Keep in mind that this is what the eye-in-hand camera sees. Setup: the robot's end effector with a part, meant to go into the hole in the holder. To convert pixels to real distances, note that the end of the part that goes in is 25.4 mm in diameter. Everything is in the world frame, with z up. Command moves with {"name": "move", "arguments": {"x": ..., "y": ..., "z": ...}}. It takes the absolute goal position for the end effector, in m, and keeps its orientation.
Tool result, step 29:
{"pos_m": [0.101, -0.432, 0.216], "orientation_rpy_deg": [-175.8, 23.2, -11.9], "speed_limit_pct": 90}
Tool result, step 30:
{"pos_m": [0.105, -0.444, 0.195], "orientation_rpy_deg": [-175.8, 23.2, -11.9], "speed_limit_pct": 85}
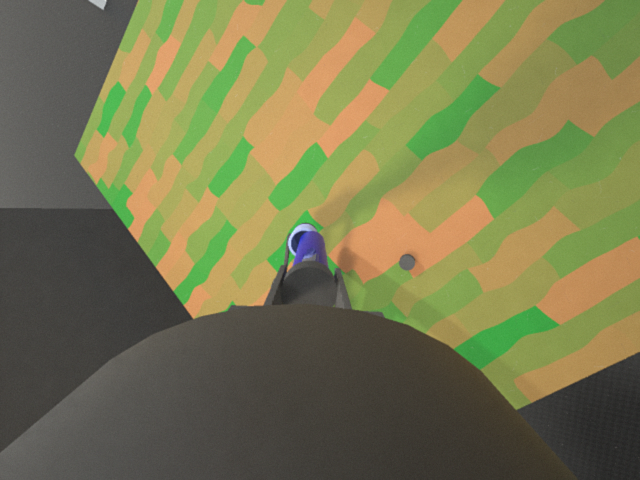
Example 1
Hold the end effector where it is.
{"name": "move", "arguments": {"x": 0.105, "y": -0.444, "z": 0.195}}

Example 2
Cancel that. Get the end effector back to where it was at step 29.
{"name": "move", "arguments": {"x": 0.101, "y": -0.432, "z": 0.216}}
